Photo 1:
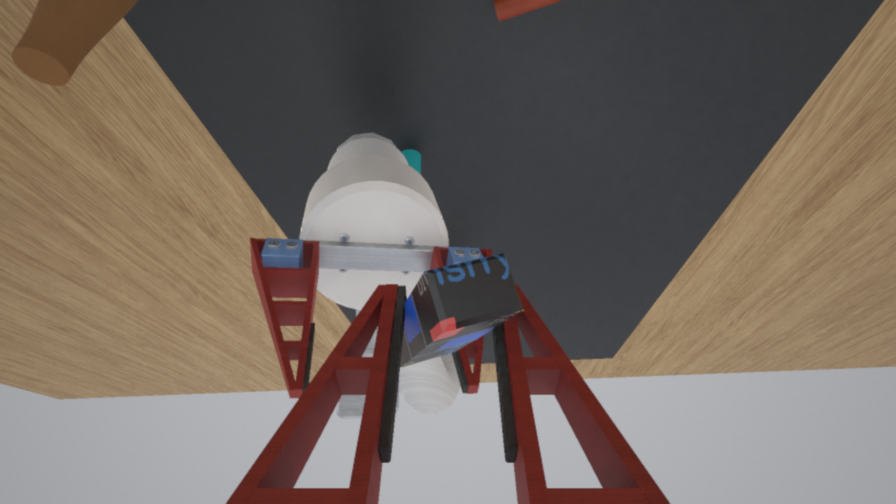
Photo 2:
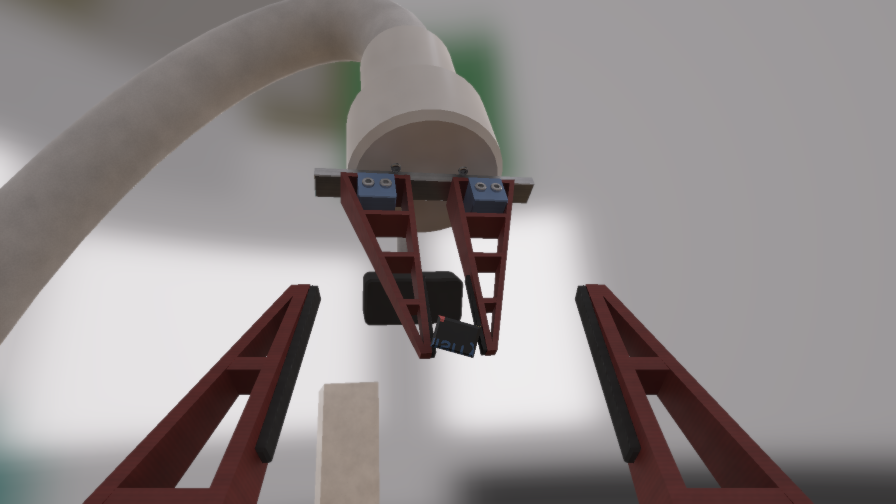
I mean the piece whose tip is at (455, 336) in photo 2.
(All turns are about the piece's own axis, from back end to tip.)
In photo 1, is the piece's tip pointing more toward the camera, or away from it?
away
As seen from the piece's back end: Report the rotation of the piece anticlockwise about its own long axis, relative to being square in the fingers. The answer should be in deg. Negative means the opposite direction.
18
